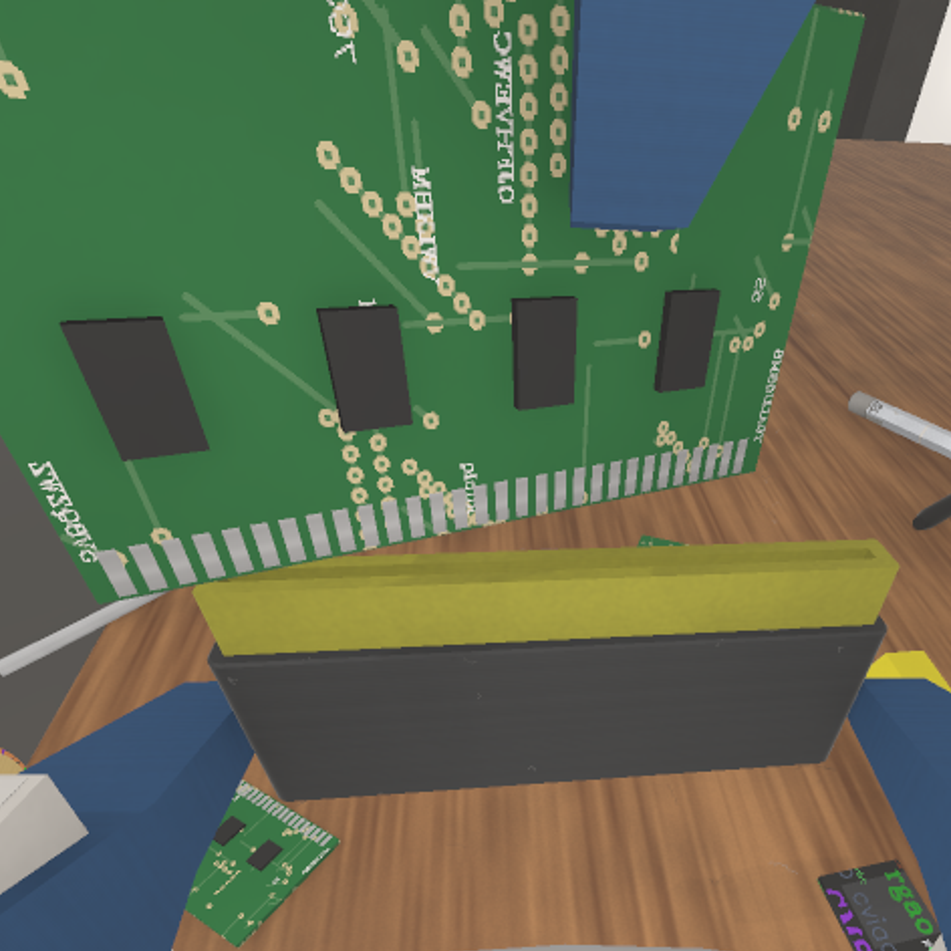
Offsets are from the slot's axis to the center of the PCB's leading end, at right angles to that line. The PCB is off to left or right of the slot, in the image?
Left
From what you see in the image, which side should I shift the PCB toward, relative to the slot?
The right
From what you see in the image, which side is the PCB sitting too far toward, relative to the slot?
The left
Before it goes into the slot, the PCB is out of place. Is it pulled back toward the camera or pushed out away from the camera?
Pushed out
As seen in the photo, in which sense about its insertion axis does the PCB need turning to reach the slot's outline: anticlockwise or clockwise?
clockwise
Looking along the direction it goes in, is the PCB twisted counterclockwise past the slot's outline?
Yes.
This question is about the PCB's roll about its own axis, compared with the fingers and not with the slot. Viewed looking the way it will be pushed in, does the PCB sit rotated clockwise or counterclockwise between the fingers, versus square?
counterclockwise
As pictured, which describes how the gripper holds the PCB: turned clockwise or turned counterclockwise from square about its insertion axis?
It's held turned counterclockwise from square.
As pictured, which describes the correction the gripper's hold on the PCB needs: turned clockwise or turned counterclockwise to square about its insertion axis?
It needs to be turned clockwise.
